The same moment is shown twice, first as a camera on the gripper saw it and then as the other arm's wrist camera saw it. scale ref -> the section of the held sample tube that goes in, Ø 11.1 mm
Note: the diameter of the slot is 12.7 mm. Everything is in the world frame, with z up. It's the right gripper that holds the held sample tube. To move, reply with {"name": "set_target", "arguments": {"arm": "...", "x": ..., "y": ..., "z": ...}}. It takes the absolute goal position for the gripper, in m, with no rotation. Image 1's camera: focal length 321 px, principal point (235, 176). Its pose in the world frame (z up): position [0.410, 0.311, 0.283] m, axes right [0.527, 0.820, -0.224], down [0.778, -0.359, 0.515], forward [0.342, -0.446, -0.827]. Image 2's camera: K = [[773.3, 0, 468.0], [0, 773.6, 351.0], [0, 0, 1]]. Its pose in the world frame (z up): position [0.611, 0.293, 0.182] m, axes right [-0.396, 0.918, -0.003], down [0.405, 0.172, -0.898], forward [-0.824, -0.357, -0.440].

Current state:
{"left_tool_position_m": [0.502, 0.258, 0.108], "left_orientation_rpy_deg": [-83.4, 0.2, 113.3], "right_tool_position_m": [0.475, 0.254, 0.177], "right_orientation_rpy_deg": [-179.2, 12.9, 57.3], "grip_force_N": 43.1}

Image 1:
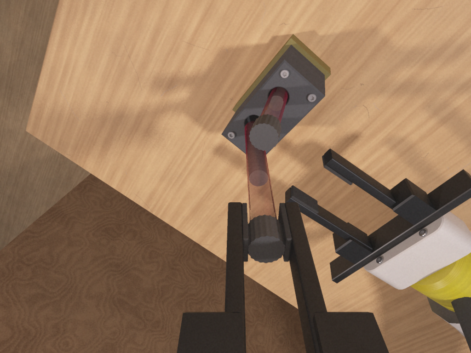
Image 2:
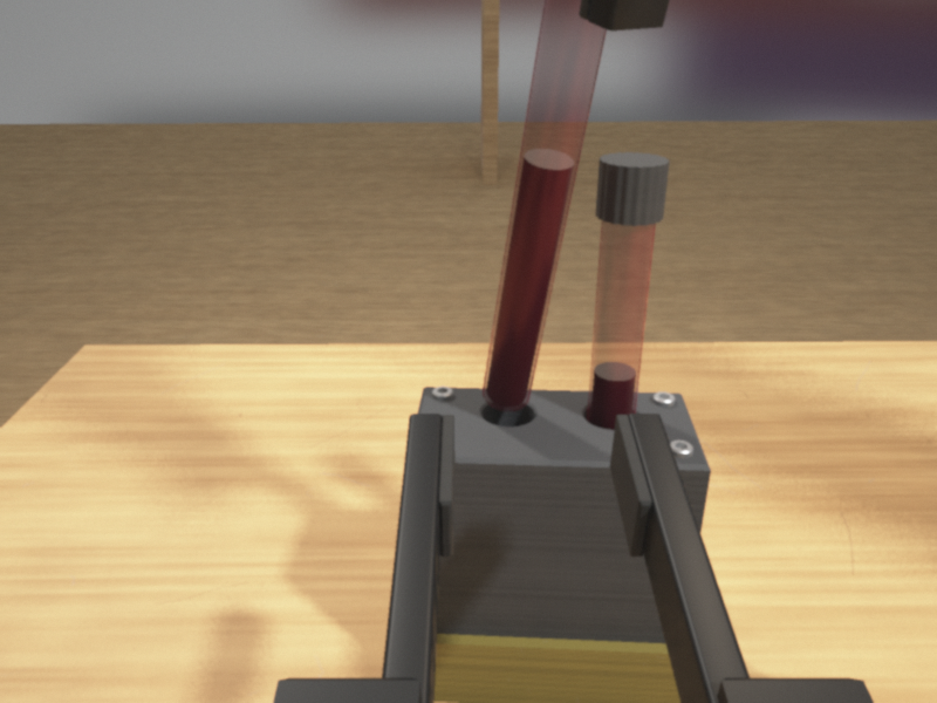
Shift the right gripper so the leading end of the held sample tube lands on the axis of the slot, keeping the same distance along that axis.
{"name": "set_target", "arguments": {"arm": "right", "x": 0.474, "y": 0.254, "z": 0.177}}
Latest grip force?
43.1 N
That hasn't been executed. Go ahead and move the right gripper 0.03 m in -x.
{"name": "set_target", "arguments": {"arm": "right", "x": 0.445, "y": 0.254, "z": 0.177}}
